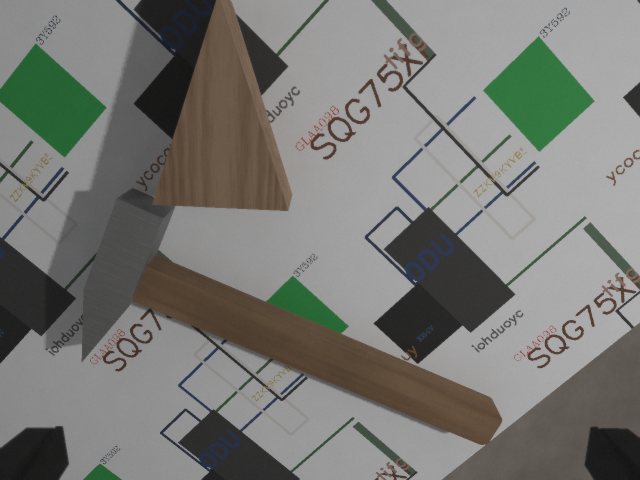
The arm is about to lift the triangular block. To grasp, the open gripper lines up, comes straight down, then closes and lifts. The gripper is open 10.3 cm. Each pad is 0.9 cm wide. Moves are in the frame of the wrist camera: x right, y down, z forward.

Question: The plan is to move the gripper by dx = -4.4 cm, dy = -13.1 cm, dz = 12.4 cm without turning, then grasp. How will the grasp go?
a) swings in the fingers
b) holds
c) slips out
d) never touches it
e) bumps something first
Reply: b

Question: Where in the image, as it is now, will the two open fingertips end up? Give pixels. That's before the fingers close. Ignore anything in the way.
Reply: [94, 24] and [340, 23]

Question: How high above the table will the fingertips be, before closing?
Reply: 1.4 cm
